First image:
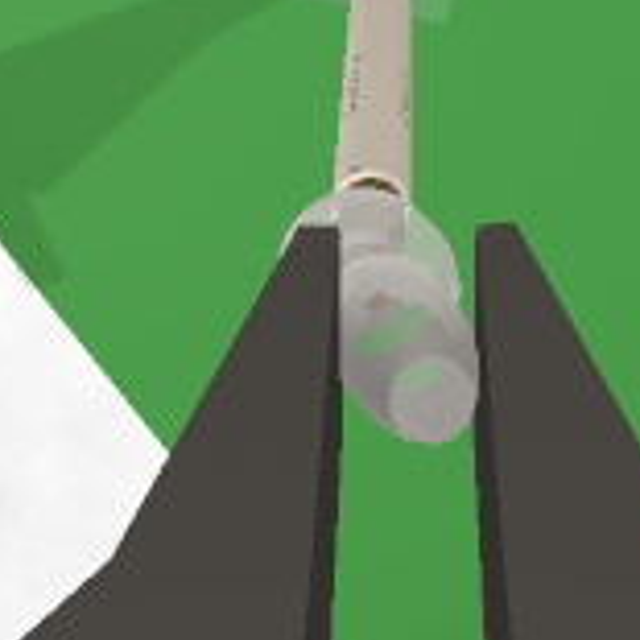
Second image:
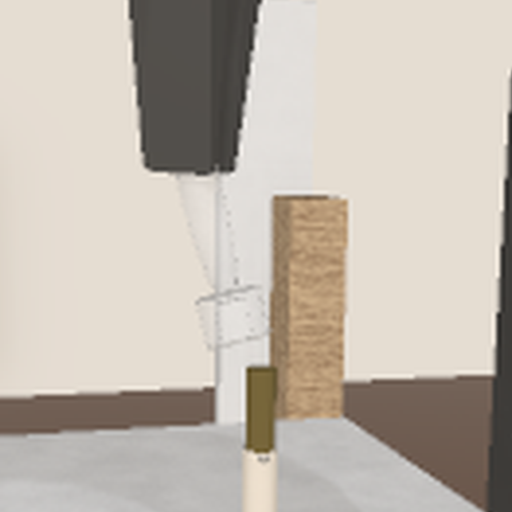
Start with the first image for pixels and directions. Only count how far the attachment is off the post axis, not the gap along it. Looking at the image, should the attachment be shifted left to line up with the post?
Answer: No

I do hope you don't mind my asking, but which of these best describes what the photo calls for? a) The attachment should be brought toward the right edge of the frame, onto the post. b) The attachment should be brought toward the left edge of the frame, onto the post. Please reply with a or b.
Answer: a

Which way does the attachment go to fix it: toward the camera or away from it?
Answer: Away from the camera, 5.5 mm.

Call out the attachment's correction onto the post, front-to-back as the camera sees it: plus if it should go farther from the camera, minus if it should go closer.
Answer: +5.5 mm

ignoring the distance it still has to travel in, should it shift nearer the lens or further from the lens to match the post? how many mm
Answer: further from the lens, 5.5 mm

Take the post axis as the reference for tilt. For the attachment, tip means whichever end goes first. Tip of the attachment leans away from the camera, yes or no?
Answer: Yes

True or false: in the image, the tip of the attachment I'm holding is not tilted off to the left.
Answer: False

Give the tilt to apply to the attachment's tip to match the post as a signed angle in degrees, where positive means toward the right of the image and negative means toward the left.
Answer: +5°

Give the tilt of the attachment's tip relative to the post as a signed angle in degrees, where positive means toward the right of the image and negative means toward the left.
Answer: -5°
